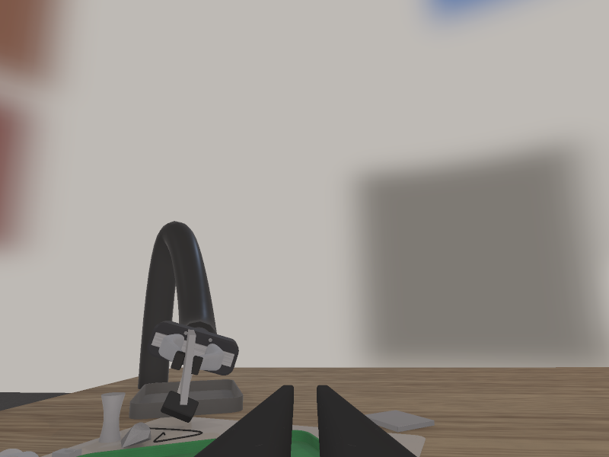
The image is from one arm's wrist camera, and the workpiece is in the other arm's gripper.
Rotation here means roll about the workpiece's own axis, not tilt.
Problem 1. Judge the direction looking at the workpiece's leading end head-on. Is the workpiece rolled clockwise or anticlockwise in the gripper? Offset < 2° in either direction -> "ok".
Anticlockwise
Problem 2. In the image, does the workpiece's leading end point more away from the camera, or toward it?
Toward
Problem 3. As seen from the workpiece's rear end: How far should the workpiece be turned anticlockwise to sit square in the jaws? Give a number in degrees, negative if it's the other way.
11.9
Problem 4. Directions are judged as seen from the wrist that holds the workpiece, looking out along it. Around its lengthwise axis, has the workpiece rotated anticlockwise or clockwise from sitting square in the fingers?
Clockwise
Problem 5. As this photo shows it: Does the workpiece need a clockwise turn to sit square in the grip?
Yes
